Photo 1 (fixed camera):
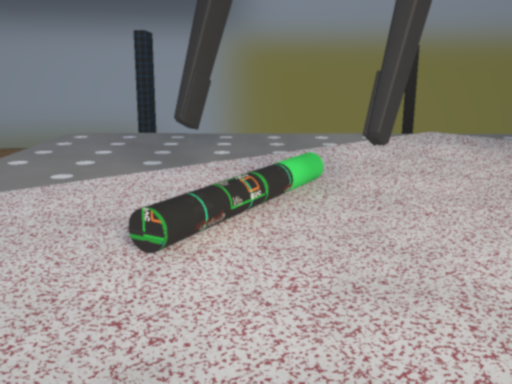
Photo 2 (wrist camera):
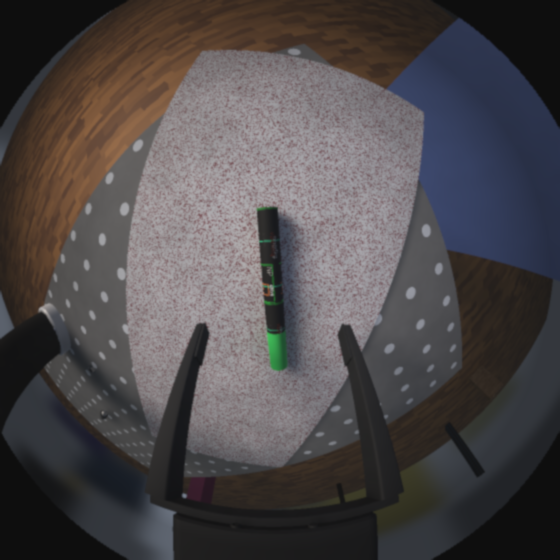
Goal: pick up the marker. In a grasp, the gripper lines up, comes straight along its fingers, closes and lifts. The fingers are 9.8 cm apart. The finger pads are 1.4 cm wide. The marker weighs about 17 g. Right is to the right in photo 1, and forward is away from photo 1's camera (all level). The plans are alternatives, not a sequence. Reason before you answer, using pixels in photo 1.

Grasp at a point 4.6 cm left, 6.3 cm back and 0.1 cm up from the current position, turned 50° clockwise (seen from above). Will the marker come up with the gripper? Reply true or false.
Open fingertips: [155, 133] and [122, 179]
Their height above the table: 3.4 cm
Way in: clear.
Between the pads: nothing. They close 1.7 cm short of it.
Answer: false

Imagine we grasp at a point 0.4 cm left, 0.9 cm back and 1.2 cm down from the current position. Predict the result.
Open fingertips: [181, 150] and [361, 172]
Their height above the table: 2.1 cm
Way in: clear.
Between the pads: nothing. They close 0.3 cm short of it.
Answer: The fingers miss it, and close on air.
